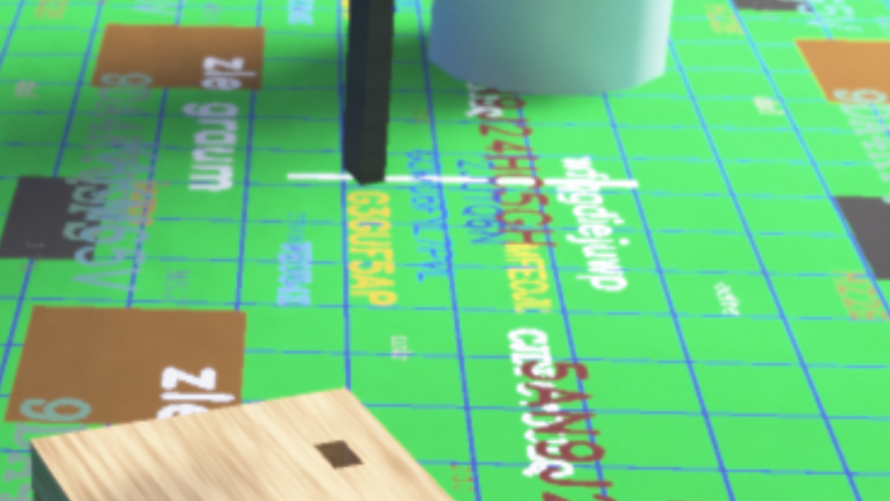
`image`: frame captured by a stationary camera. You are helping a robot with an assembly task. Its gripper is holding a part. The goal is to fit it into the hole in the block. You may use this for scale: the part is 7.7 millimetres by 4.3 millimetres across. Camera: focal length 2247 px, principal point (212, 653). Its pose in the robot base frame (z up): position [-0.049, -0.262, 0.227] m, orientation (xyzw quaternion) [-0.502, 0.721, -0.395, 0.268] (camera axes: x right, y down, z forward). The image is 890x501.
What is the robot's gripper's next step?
Tilt the part's top 4 degrees further from the camera, pivoting on its leading end. Move the part 1.9 mm to the left and 23.6 mm nearer to the camera. Then push it straight in.
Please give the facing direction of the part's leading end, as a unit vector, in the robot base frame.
[0.06, -0.03, -1.00]
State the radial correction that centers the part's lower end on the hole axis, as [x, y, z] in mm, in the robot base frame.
[-20.6, 11.6, 0.0]
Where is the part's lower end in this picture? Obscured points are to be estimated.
(363, 174)
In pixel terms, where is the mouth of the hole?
(338, 454)
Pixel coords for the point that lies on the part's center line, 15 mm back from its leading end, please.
(367, 85)
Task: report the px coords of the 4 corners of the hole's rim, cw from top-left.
(312, 444), (343, 439), (365, 463), (334, 469)
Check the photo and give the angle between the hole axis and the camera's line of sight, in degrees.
62
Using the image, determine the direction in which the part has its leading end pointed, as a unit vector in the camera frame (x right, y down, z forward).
[-0.01, 0.80, 0.60]
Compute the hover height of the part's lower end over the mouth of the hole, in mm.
38.2
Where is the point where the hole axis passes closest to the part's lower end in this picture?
(348, 230)
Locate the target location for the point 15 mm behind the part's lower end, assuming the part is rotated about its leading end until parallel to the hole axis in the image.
(367, 82)
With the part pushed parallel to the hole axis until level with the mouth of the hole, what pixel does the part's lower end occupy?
(353, 389)
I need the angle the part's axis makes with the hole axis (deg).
4
